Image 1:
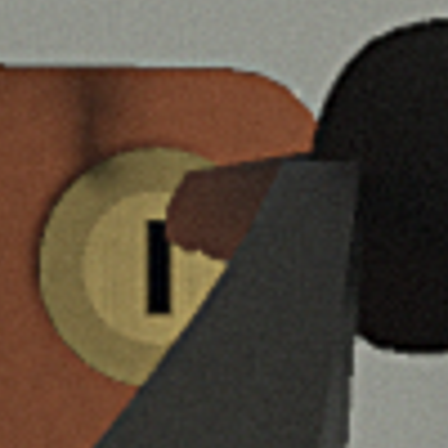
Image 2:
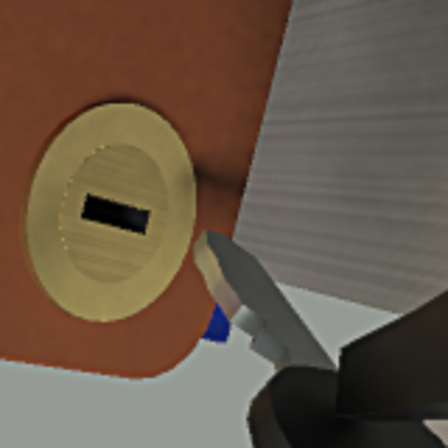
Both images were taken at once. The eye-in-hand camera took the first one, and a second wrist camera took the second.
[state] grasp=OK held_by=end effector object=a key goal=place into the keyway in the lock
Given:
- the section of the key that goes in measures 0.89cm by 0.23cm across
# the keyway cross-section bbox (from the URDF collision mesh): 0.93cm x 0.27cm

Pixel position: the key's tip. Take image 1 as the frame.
(174, 223)
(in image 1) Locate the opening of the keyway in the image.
(158, 267)
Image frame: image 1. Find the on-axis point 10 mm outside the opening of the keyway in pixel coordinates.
(170, 262)
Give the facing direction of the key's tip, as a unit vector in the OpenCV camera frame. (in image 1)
[-0.72, 0.08, 0.69]
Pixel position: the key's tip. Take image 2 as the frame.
(207, 239)
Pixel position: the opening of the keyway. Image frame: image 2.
(116, 214)
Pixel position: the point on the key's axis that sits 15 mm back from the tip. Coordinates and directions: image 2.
(281, 341)
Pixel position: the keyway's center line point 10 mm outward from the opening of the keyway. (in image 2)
(178, 229)
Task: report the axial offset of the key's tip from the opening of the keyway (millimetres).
10.9 mm
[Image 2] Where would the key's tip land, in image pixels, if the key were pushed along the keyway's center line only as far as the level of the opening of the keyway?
(139, 223)
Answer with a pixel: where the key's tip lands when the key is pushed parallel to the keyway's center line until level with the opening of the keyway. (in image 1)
(161, 231)
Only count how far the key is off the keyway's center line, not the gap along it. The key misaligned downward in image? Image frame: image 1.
No
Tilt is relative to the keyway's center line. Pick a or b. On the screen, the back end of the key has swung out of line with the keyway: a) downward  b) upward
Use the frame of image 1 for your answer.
b
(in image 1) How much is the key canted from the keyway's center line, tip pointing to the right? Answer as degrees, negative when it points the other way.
-31.6
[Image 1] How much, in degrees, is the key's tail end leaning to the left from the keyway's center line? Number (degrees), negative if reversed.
-31.6
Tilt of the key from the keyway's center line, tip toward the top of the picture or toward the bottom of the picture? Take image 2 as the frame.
up
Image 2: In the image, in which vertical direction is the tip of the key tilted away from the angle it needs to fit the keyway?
Up
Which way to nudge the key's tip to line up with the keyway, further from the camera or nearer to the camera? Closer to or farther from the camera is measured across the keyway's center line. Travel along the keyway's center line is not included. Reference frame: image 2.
nearer
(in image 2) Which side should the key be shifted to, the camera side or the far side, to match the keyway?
The camera side, 3.5 mm.
